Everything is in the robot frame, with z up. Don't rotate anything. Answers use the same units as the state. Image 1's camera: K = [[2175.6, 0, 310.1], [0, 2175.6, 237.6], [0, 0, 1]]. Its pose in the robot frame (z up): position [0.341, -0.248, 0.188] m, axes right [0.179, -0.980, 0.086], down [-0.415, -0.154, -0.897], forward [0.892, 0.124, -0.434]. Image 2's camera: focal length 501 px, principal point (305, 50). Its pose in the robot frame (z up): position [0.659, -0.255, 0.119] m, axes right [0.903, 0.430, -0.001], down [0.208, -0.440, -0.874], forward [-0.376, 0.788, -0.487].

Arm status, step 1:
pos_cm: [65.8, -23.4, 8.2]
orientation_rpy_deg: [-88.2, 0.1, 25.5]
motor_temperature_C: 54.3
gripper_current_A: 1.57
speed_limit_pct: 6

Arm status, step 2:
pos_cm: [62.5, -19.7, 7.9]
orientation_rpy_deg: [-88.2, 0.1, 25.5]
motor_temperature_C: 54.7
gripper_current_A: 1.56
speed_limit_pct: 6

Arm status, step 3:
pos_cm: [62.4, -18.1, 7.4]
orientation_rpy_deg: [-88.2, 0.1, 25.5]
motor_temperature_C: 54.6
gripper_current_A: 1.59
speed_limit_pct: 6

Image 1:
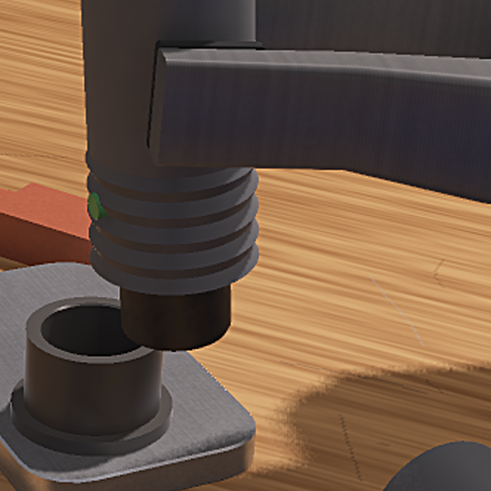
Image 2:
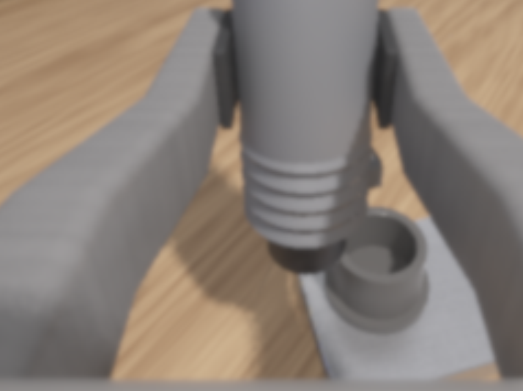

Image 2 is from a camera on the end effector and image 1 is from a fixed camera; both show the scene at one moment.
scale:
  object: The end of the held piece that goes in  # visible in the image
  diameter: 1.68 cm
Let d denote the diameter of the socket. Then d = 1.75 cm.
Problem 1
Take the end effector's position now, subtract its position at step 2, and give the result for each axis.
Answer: [-0.1, 1.6, -0.5]
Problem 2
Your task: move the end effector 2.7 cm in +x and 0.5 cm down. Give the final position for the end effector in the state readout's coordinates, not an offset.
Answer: [65.1, -18.1, 6.9]
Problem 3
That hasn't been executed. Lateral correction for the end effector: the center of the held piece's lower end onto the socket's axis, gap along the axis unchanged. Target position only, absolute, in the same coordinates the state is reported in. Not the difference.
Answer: [63.6, -16.5, 7.4]
